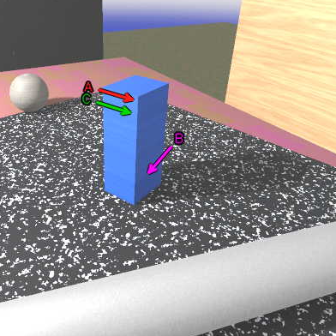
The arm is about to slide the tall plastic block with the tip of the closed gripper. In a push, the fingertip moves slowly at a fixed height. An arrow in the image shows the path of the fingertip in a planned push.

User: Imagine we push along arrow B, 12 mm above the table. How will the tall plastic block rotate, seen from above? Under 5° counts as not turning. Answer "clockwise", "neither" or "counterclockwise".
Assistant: clockwise
